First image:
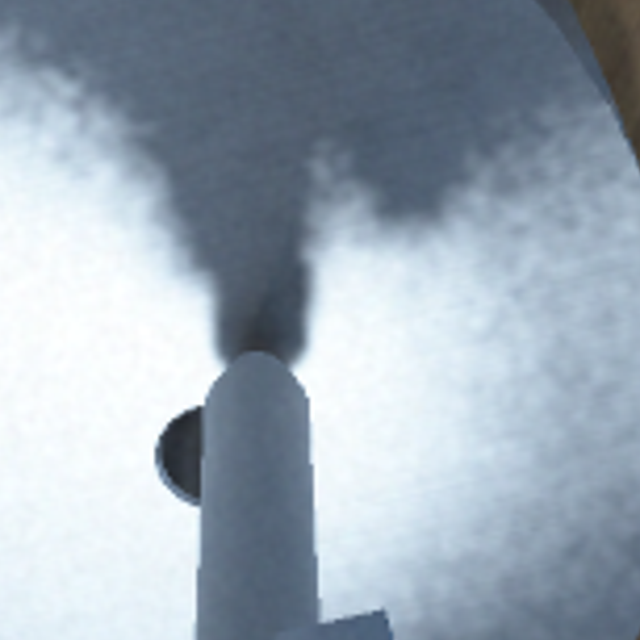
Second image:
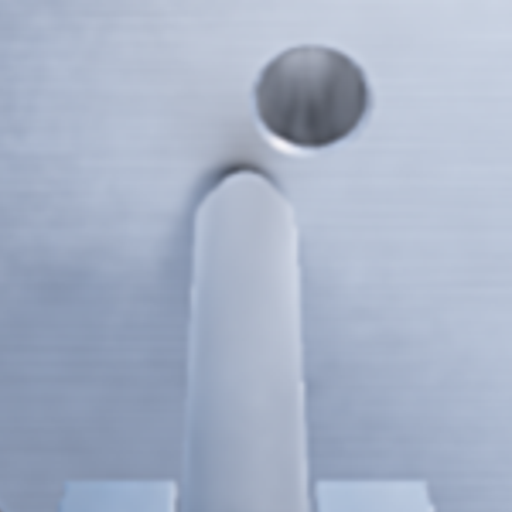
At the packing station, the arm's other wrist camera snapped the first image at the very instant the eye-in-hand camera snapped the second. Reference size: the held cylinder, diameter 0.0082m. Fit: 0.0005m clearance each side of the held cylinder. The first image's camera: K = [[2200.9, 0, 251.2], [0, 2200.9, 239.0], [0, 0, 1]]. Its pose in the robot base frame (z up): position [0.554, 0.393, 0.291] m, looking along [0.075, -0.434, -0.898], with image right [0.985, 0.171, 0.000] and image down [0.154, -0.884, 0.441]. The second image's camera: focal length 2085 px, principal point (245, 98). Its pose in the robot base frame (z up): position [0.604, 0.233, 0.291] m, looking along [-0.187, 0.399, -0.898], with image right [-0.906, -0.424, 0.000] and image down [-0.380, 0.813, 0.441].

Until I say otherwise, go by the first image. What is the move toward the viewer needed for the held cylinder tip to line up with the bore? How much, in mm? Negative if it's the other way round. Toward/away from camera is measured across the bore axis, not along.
-8.9
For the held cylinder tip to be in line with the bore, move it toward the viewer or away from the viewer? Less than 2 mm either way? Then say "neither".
Away
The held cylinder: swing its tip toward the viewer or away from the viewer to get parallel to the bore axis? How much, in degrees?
0°
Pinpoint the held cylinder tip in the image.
(256, 377)
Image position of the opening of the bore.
(217, 457)
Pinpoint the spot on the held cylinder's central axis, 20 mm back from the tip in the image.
(257, 517)
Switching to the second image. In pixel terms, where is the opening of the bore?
(311, 101)
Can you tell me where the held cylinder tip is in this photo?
(245, 197)
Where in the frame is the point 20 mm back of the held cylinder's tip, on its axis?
(245, 327)
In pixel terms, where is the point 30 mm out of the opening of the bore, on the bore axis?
(323, 294)
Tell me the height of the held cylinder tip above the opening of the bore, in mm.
2.2
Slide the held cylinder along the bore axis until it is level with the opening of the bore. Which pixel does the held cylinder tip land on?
(245, 184)
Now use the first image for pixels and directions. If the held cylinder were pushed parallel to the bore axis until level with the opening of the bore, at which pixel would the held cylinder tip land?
(256, 363)
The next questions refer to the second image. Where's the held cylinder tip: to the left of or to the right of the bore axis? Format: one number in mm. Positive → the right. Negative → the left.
-5.7
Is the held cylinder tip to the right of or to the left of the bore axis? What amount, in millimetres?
5.7 mm left
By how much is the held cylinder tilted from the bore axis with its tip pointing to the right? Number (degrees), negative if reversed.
0
